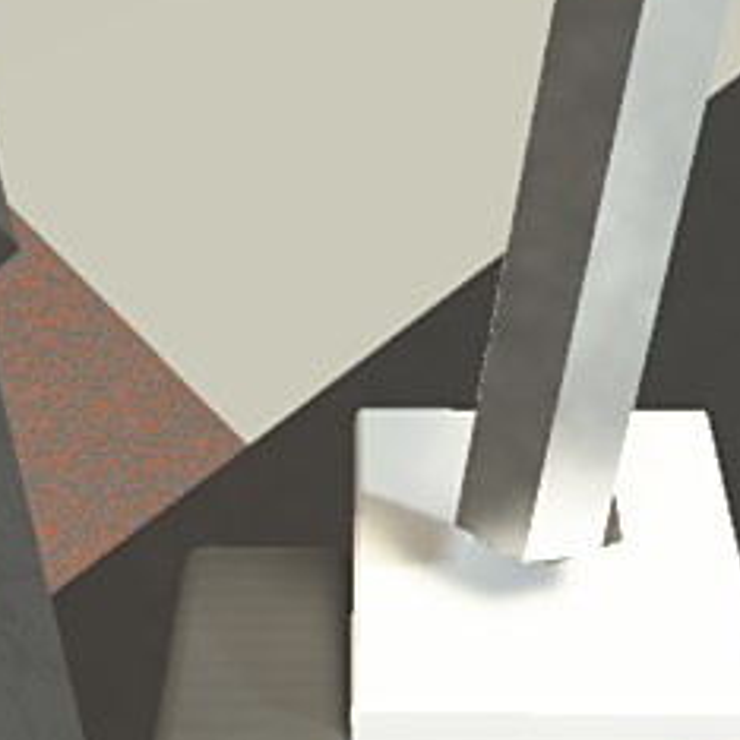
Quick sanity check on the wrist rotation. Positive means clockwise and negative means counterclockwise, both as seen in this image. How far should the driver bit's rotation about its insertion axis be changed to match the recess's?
-7°
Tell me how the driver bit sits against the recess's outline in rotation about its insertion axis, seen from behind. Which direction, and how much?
Clockwise, 7 degrees
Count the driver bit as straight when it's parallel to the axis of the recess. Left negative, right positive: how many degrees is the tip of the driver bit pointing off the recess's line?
-8°
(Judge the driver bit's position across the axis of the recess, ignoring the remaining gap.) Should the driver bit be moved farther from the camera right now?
Yes
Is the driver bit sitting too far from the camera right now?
No
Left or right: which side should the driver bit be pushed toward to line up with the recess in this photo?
right
